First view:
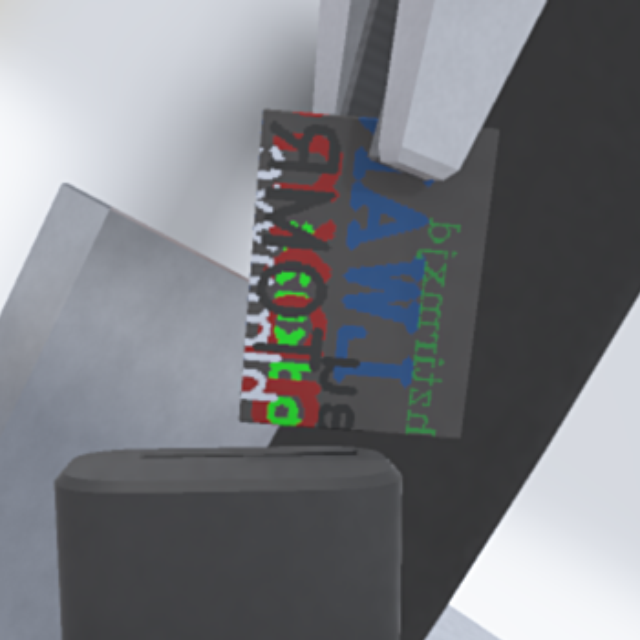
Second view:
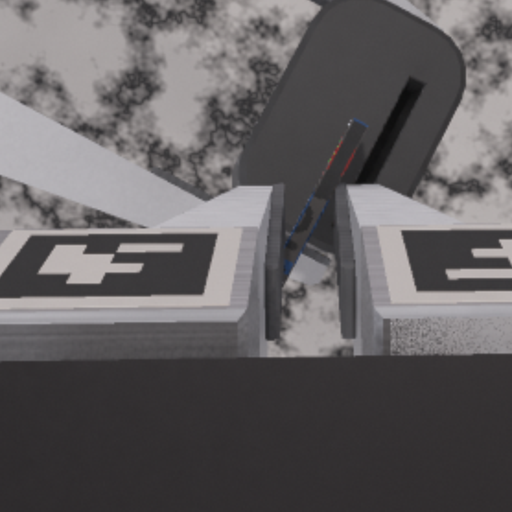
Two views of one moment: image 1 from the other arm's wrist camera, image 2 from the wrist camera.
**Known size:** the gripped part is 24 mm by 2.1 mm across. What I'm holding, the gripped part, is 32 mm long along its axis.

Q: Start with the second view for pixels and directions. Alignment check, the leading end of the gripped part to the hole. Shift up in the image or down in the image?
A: up
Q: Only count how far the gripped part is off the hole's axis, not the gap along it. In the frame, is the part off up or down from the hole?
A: down
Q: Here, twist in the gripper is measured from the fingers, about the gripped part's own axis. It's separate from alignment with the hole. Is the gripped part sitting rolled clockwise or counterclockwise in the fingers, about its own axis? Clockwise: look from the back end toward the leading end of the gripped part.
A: clockwise
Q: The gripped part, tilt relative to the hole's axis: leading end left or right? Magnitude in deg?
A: right, 5.6 deg
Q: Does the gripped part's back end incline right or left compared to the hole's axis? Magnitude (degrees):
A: left, 5.6 deg
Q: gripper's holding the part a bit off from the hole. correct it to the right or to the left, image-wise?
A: to the right
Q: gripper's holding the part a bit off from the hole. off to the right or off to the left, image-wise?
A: to the left
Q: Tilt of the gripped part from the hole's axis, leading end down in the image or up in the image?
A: up
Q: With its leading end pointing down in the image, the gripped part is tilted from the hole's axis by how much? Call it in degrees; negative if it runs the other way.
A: -2.9
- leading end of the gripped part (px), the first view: (349, 429)
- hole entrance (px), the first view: (249, 454)
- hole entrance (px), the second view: (379, 154)
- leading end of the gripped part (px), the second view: (315, 203)
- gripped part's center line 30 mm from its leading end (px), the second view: (312, 212)
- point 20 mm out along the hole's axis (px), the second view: (400, 146)
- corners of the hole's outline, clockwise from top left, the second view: (410, 76), (425, 84), (348, 234), (332, 225)
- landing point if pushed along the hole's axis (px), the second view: (313, 203)
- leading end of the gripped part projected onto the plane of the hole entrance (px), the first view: (349, 460)
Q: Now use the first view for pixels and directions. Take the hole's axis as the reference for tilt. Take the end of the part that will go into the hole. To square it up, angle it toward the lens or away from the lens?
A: Toward the lens
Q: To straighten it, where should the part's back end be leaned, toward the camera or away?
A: It should be leaned away from the camera.
